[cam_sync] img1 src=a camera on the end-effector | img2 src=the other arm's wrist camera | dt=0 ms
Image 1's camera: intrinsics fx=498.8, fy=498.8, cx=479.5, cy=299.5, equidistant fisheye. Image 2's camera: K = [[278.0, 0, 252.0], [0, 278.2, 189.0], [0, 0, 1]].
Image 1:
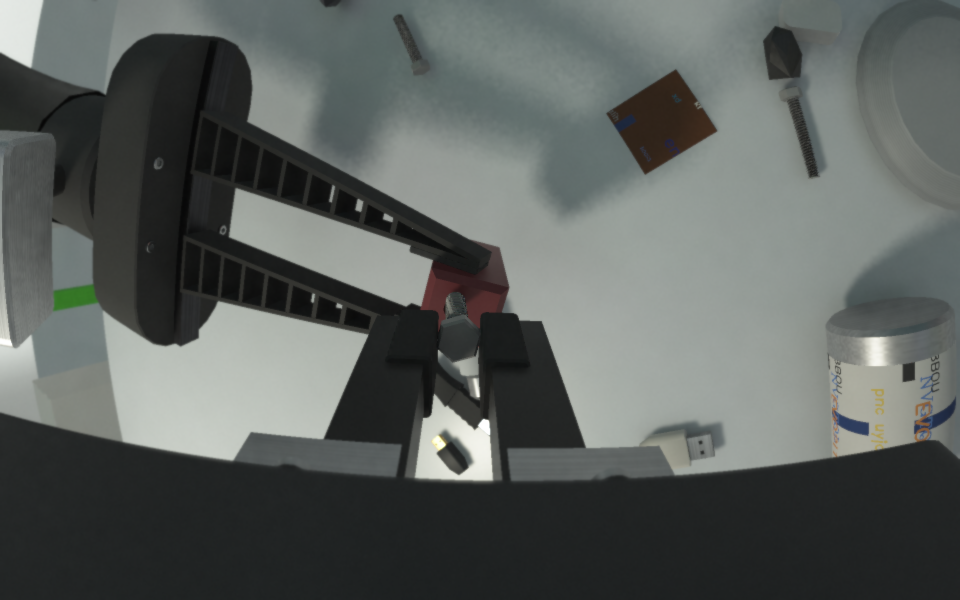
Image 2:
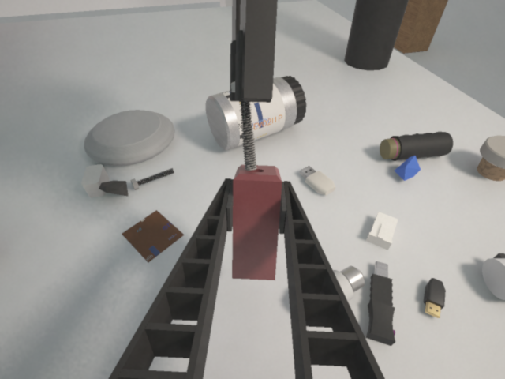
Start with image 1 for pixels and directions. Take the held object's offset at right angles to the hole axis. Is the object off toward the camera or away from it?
toward
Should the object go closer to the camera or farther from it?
Farther
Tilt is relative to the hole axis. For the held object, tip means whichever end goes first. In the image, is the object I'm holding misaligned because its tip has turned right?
No
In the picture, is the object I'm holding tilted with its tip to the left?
Yes
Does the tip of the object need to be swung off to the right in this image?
Yes.
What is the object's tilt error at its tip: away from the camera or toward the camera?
The tip is off by 7° away from the camera.
